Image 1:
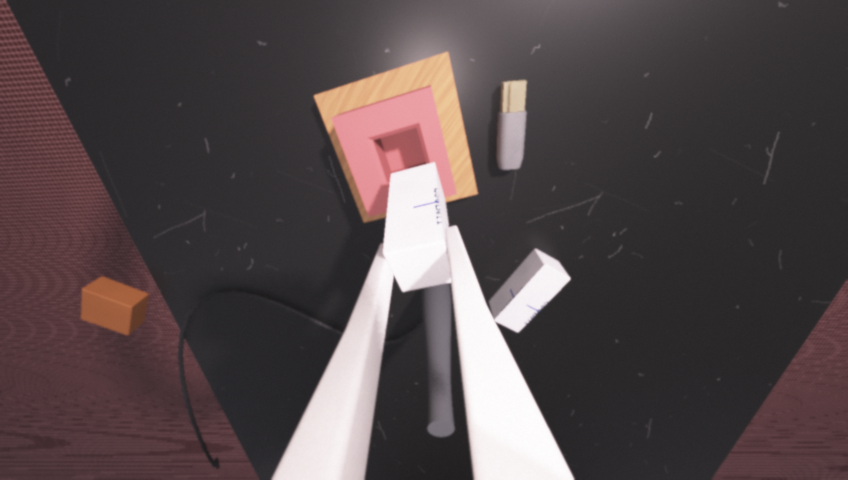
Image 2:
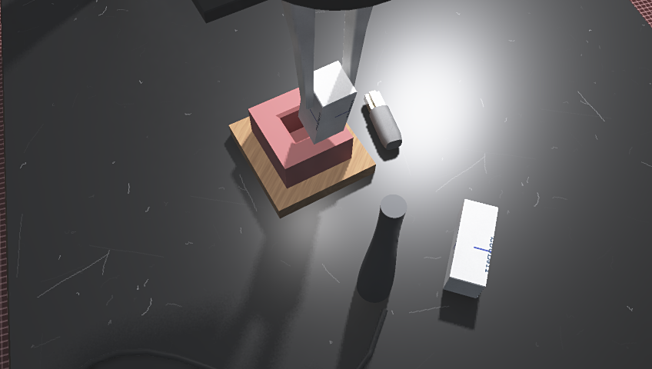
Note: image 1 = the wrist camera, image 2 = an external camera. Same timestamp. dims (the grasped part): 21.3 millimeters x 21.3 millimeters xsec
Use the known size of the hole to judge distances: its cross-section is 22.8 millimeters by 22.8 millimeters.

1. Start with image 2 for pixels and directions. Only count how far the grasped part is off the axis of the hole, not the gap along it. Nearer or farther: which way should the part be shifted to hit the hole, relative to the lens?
Farther
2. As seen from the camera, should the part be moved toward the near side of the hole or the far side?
far
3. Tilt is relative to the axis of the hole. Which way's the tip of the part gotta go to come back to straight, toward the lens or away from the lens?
Toward
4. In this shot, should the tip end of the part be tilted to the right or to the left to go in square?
It should be tilted to the right.
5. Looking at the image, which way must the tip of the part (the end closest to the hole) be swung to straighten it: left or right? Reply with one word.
right
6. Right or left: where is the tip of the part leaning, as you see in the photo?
left
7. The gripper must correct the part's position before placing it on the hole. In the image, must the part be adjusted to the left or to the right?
To the left
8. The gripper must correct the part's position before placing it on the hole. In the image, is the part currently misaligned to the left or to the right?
To the right
